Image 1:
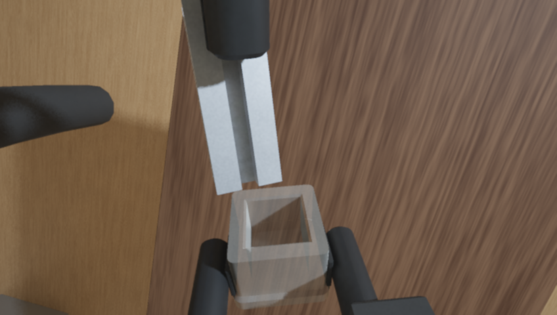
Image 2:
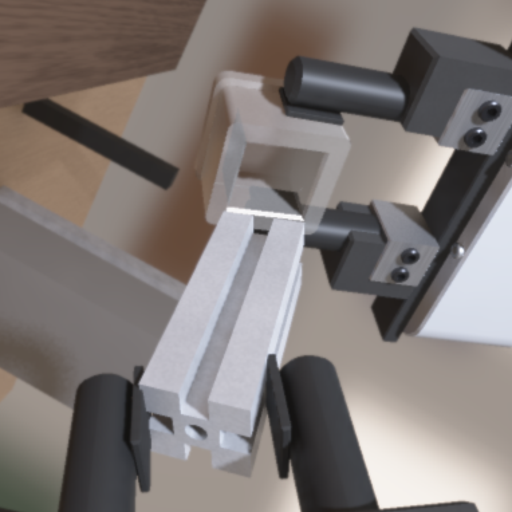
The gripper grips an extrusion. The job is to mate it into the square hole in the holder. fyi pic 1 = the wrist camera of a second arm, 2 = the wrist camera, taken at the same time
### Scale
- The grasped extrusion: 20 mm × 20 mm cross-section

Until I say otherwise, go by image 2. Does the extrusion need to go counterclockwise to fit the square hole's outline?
No
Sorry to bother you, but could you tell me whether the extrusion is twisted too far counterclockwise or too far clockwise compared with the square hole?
Counterclockwise
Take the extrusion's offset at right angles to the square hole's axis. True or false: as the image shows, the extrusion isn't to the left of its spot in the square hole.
False
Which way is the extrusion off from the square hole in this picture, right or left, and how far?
Left, 7 mm
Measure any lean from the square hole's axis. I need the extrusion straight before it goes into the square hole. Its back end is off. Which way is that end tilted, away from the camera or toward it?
Toward the camera.
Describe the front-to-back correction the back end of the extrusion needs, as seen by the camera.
Leaning away from the camera
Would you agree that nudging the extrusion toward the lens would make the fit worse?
No
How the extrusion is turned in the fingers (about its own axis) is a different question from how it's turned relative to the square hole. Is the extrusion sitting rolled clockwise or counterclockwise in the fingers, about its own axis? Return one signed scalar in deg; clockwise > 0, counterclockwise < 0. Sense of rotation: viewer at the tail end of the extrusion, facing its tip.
1
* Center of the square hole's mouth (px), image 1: (275, 218)
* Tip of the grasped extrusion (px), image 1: (244, 178)
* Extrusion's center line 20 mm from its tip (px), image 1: (235, 119)
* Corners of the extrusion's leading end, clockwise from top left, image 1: (212, 175), (266, 165), (282, 181), (217, 195)
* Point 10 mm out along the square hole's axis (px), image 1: (273, 198)
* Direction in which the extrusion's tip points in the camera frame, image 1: [0.12, 0.96, 0.26]
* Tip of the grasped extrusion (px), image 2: (263, 248)
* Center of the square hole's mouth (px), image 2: (275, 183)
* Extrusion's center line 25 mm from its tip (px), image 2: (237, 319)
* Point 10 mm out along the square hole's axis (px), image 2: (282, 205)
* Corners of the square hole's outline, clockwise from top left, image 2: (247, 144), (325, 155), (301, 217), (228, 209)
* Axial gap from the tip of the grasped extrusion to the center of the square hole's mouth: 17 mm
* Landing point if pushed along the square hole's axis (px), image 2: (253, 207)
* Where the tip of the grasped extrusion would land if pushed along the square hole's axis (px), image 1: (250, 212)
